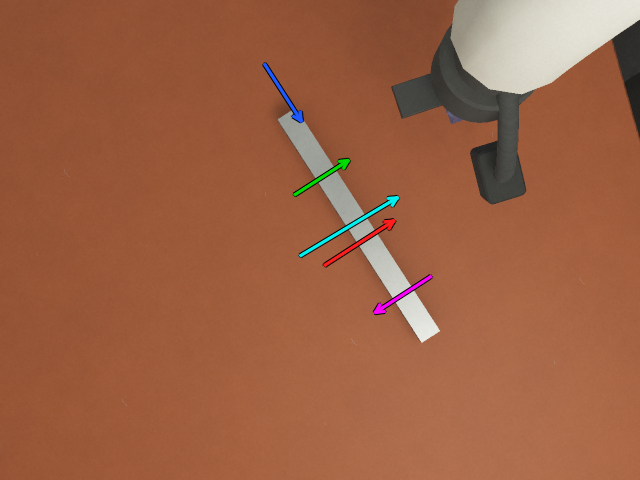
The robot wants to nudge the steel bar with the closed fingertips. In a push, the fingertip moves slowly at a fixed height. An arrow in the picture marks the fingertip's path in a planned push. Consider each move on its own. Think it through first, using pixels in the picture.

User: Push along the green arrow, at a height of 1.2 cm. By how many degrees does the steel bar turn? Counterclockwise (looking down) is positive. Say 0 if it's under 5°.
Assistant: Center of mass: (357, 225)
Path: (295, 194) to (348, 160)
Looking along the push, its line passes 5.4 cm left of the center of mass.
Pushing on the left turns it clockwise.
Answer: -19

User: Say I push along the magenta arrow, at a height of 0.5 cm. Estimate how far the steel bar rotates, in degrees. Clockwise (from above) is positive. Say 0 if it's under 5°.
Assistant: Center of mass: (357, 225)
Path: (430, 276) to (375, 312)
Looking along the push, its line passes 7.4 cm left of the center of mass.
Pushing on the left turns it clockwise.
Answer: 19
